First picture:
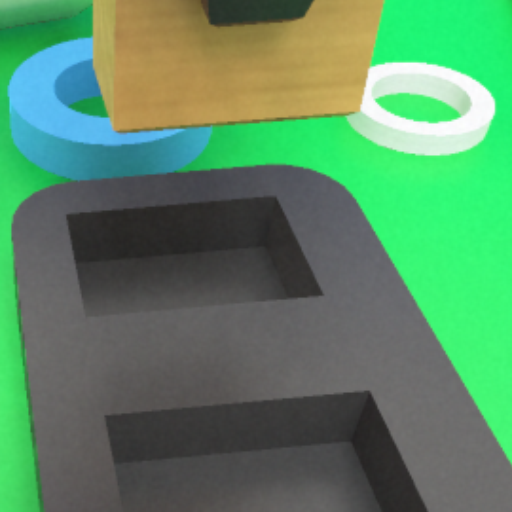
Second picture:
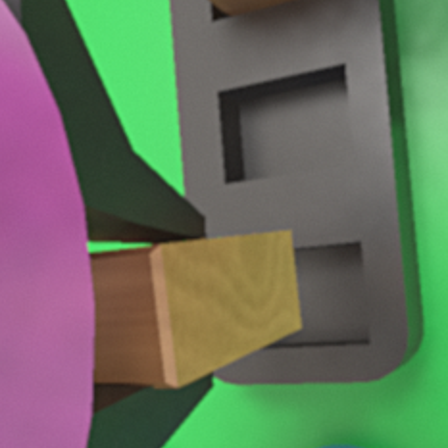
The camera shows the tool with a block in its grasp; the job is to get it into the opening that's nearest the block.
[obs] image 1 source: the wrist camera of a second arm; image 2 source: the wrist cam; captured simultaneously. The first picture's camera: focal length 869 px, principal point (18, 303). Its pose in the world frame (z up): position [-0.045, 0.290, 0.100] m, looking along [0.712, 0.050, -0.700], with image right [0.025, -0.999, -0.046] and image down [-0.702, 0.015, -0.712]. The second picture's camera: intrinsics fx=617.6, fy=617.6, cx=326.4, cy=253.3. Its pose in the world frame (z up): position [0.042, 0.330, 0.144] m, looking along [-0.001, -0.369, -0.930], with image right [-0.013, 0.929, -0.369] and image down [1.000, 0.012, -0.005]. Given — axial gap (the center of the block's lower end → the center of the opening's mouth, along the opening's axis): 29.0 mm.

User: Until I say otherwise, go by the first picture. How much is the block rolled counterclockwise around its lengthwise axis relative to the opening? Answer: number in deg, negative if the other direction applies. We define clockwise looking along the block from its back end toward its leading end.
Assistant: -1
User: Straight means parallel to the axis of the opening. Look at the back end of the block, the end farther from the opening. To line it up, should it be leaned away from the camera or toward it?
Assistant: Toward it
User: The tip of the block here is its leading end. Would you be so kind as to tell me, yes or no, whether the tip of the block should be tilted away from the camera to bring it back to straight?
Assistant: Yes
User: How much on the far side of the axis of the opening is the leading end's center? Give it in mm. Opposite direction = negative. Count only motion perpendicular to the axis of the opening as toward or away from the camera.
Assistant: -4.2
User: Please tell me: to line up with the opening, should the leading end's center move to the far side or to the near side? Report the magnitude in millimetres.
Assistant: 4.2 mm to the far side
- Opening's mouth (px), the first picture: (187, 252)
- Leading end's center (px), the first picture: (217, 94)
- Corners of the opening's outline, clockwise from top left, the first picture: (65, 214), (275, 195), (324, 295), (85, 317)
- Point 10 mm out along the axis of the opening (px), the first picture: (193, 198)
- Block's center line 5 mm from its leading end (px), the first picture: (221, 54)
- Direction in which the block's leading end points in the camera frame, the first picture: [0.05, 0.77, 0.63]
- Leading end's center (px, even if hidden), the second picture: (230, 283)
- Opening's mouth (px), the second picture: (297, 297)
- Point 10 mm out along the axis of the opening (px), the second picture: (277, 300)
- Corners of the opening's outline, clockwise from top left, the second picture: (230, 255), (361, 240), (370, 344), (238, 350)
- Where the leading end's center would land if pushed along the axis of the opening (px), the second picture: (295, 278)
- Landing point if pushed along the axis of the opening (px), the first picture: (194, 272)
